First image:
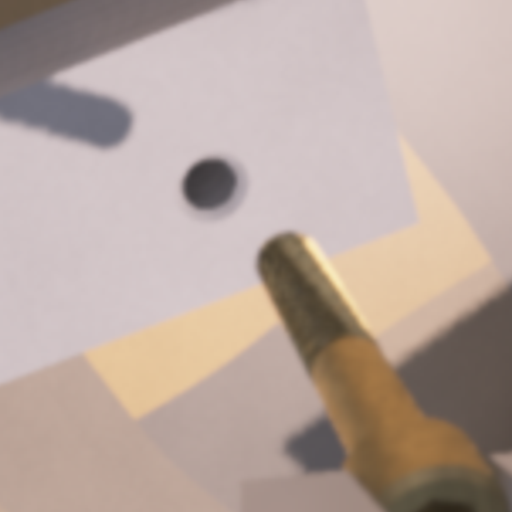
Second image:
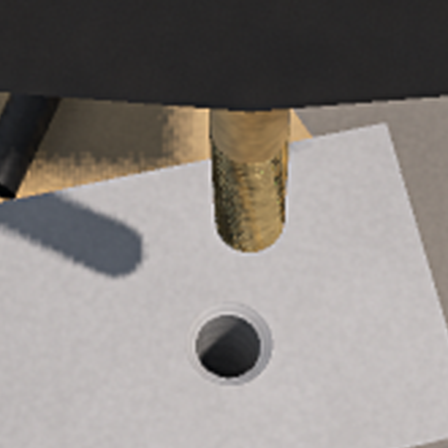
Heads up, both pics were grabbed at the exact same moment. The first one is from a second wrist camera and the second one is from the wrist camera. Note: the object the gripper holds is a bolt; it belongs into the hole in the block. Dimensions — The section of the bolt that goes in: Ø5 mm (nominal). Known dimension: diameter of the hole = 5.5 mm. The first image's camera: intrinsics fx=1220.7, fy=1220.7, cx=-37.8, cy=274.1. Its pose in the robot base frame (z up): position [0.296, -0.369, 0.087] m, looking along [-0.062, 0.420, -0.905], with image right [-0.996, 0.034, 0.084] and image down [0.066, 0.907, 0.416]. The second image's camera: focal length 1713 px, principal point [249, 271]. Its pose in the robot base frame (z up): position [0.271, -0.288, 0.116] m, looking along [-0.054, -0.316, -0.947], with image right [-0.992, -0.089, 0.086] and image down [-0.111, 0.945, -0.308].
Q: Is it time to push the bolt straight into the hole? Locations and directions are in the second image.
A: Not yet. Tilt the bolt's back end 5 degrees right, pivoting on its tip. Shift the bolt 0.9 mm right and 2.5 mm towards the camera. Then guide it straight in.
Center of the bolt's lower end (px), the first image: [285, 258]
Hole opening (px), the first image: [211, 187]
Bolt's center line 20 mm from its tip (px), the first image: [361, 392]
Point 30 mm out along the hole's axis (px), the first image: [321, 331]
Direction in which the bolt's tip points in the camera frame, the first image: [0.00, -0.43, 0.90]
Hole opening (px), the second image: [229, 343]
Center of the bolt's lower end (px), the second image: [249, 220]
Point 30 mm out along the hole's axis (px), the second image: [262, 221]
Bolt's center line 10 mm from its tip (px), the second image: [249, 169]
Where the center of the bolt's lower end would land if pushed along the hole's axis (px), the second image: [226, 312]
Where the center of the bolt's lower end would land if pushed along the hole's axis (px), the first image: [208, 162]
